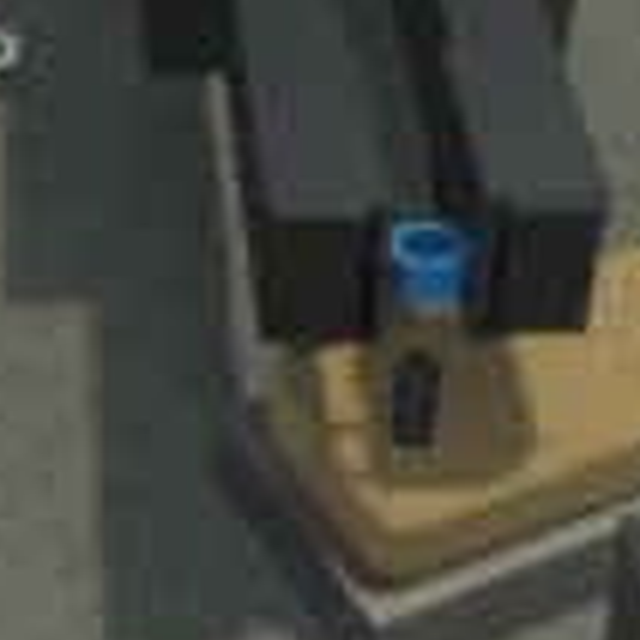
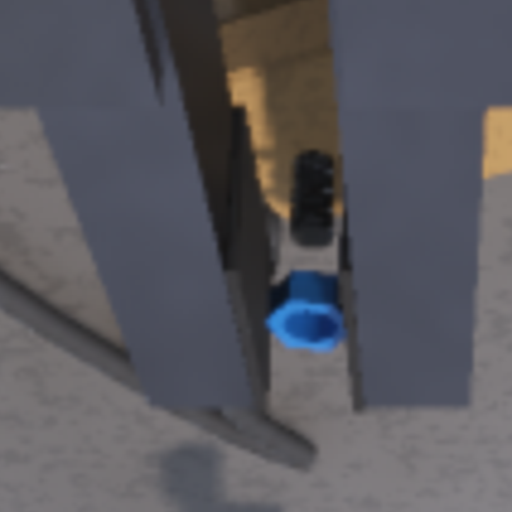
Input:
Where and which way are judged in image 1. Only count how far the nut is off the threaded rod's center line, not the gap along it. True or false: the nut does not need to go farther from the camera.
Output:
True

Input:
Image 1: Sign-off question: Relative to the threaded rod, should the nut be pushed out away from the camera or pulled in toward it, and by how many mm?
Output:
In toward the camera, 3.6 mm
